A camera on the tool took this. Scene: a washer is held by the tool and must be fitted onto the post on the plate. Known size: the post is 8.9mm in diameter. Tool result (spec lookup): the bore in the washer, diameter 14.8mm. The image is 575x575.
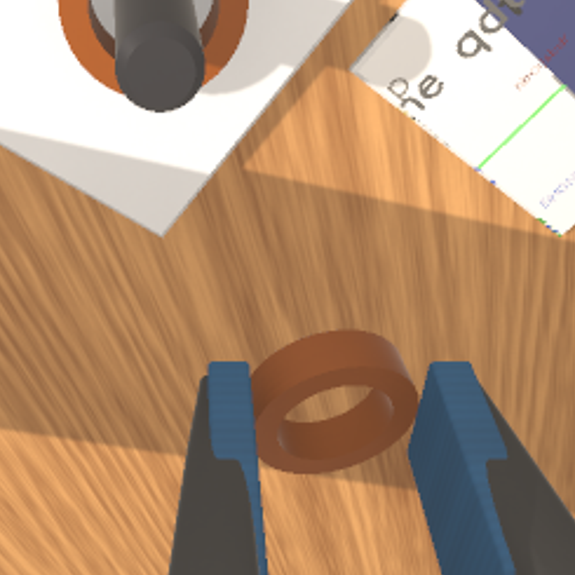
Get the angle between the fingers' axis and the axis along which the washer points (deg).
13°

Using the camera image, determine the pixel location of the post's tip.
(160, 73)

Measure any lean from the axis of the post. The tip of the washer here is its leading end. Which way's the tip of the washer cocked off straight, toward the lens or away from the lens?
Toward

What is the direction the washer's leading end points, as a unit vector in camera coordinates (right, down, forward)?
[-0.16, -0.76, 0.63]

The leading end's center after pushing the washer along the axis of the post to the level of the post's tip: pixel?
(316, 365)

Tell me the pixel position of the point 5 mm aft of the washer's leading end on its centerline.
(332, 416)

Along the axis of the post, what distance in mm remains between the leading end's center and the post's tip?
4.1 mm

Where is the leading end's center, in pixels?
(321, 386)

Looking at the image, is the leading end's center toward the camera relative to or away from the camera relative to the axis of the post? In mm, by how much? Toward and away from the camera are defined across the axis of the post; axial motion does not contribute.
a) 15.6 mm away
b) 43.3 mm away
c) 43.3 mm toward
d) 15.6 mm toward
b

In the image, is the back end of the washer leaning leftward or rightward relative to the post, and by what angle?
Rightward, 4°

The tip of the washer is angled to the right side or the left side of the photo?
It is angled to the left side.

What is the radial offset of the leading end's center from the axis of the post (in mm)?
44.5 mm
